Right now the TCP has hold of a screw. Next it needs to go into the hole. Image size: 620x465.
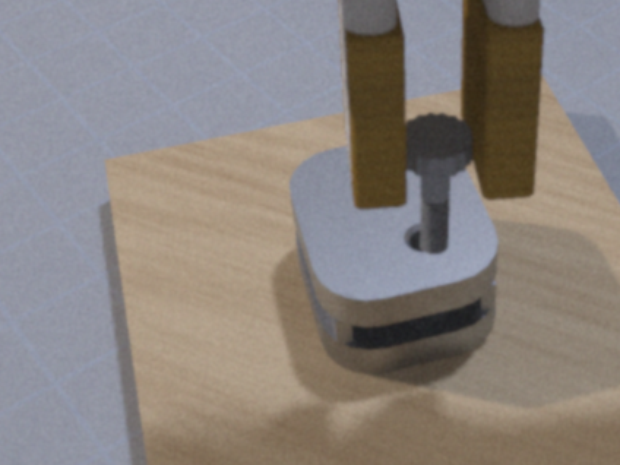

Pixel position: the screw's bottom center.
(434, 245)
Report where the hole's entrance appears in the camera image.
(424, 237)
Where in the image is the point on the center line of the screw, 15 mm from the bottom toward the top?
(435, 179)
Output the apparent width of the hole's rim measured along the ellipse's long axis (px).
31
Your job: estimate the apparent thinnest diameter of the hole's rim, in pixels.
22
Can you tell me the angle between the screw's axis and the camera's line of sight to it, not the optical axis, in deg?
45.7
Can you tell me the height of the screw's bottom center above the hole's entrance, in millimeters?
15.5
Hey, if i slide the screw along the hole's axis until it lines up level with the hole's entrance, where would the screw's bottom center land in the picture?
(435, 305)
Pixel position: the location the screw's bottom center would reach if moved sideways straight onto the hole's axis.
(423, 177)
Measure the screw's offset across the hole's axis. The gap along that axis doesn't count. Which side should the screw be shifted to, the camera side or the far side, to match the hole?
The far side, 17.0 mm.
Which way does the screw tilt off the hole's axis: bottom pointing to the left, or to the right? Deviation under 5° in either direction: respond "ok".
ok
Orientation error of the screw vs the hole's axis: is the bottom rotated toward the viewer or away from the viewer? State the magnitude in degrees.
1.9° toward
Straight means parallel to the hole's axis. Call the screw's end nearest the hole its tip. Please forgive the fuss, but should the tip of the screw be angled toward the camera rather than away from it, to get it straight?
No
